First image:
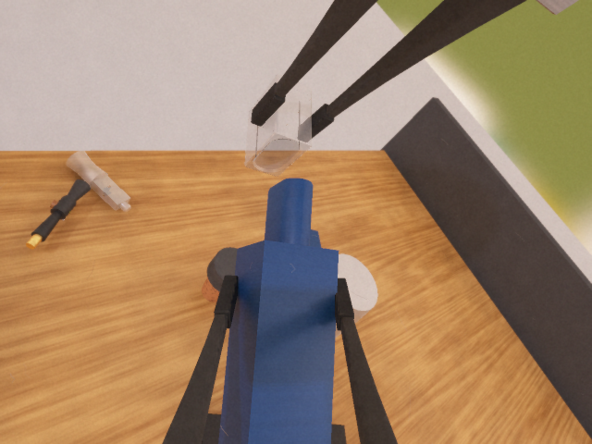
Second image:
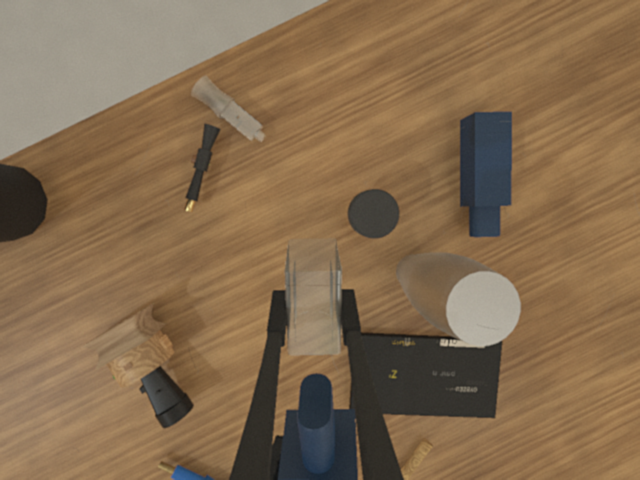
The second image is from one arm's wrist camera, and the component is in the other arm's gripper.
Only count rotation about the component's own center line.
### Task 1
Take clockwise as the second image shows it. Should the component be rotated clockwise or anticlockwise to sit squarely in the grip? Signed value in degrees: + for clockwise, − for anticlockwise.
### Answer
25

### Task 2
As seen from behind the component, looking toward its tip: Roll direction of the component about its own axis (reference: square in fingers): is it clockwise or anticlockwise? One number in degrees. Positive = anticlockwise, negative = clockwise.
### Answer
-25

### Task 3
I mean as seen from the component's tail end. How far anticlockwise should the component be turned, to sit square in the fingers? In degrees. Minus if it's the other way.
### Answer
25
